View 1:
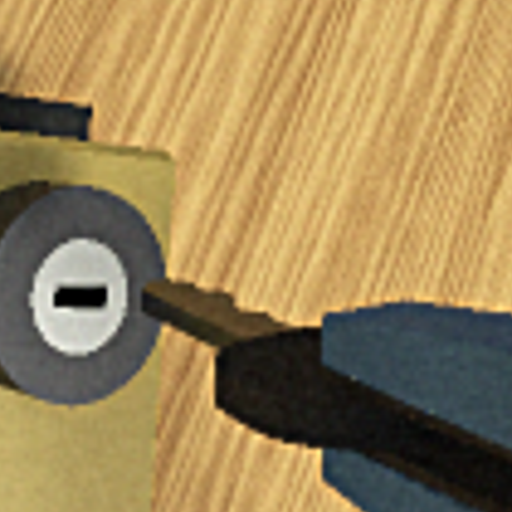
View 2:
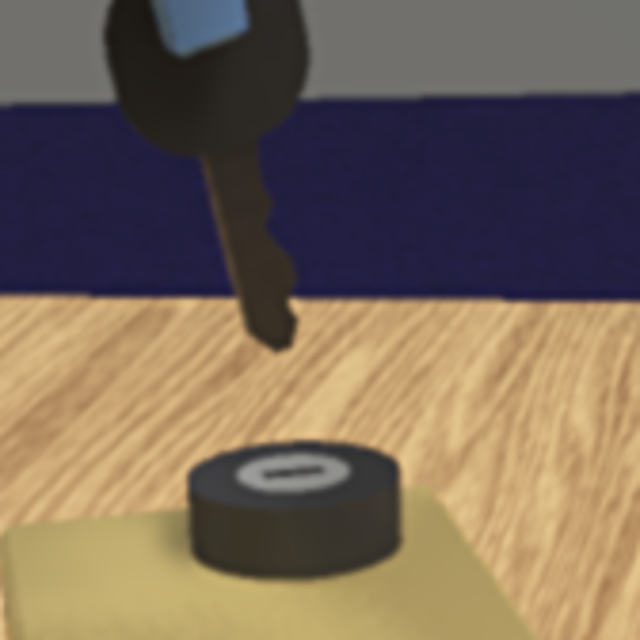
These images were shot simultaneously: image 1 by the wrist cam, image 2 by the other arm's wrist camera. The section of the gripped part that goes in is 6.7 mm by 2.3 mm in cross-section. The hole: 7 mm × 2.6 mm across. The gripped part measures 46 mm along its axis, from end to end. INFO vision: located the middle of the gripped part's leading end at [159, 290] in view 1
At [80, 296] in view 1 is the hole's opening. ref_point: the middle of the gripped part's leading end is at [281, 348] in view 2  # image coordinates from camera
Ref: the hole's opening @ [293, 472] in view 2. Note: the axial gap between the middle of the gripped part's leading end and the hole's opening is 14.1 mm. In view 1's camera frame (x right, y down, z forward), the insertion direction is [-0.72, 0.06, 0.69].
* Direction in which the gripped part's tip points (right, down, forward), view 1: [-0.56, -0.01, 0.83]
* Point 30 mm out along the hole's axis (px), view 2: [282, 212]
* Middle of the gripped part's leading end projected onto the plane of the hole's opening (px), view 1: [79, 275]
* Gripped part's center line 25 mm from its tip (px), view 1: [289, 350]
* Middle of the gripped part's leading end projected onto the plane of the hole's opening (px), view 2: [286, 466]
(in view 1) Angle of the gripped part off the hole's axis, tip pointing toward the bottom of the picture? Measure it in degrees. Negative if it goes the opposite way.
-7.3
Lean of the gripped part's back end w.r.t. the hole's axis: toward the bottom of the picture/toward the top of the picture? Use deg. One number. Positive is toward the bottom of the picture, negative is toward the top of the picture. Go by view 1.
7.3
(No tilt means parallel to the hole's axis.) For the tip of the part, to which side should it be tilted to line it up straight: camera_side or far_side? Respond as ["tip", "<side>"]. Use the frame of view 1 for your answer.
["tip", "camera_side"]
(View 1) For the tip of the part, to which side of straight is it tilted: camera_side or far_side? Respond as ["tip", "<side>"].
["tip", "far_side"]
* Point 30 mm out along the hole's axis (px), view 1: [267, 334]
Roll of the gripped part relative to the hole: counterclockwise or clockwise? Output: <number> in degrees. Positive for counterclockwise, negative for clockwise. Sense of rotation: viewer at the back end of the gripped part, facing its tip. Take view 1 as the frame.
9.7
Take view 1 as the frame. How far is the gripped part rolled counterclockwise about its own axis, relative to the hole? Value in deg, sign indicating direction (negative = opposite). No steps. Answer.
9.7
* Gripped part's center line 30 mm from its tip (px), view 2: [218, 94]
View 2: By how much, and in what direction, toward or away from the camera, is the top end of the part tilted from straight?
7.6° toward the camera
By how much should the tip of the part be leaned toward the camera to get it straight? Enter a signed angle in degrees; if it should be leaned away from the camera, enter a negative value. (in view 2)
7.6°
